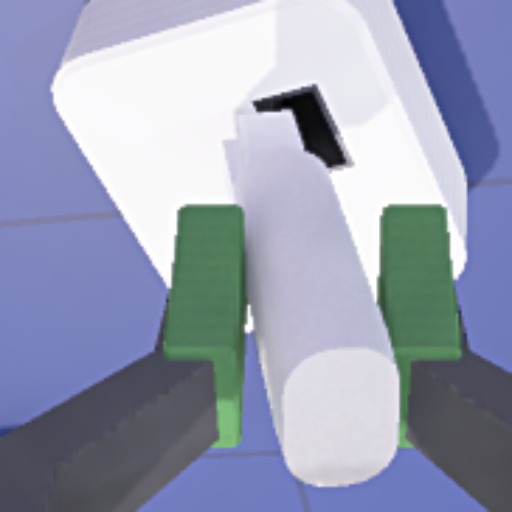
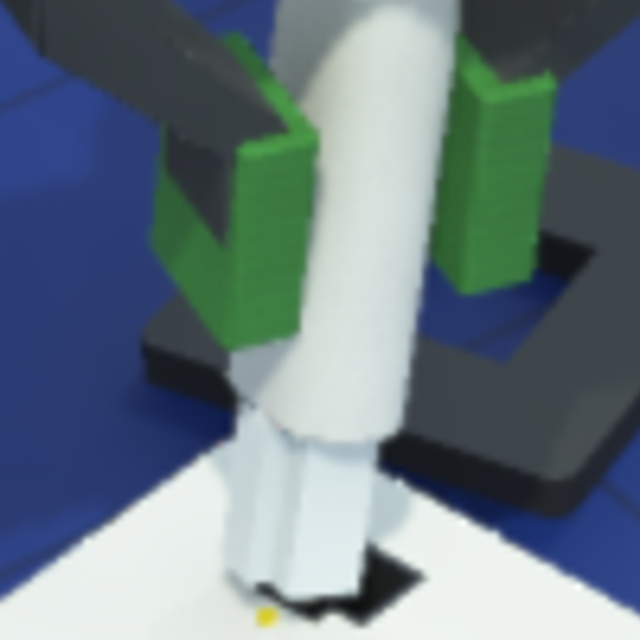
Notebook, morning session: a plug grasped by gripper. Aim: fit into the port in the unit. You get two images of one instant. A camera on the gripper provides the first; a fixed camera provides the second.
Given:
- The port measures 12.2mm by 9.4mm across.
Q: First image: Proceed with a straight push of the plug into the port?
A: No. Tilt the plug's rear end 12.6° left and 12.7° farther from the camera, pivoting on its tip. Twist it 22.2° counterclockwise, as seen from its rear end. Shift the plug 4.5 mm right and 1.8 mm closer to the camera. Then push it straight in.
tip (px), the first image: (265, 152)
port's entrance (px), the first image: (304, 134)
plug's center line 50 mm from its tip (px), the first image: (335, 395)
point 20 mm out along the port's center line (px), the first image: (288, 239)
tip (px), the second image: (290, 567)
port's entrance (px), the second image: (335, 567)
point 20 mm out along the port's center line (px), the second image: (331, 384)
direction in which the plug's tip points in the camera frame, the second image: [-0.13, 0.91, 0.39]
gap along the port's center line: 2.8 mm
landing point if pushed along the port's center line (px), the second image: (291, 592)
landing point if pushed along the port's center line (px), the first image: (267, 139)

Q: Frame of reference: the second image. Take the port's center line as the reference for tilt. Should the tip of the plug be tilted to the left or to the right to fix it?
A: The tip should be tilted to the right.

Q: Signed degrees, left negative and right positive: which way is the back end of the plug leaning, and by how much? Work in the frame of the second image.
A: +8.4°
